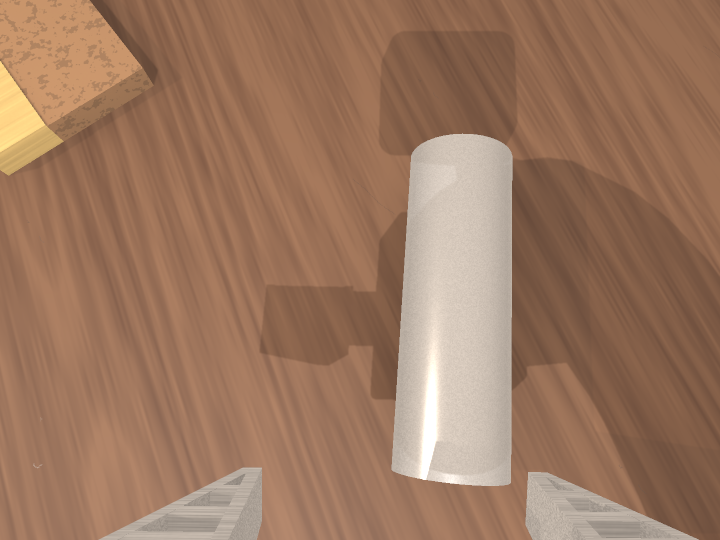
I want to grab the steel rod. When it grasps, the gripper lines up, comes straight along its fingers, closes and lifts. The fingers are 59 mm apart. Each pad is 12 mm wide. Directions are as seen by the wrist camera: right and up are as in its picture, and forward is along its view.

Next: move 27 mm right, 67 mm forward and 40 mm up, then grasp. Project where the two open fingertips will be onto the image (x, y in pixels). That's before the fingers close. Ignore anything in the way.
(374, 296) and (538, 299)

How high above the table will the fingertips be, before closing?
18 mm

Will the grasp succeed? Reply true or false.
true
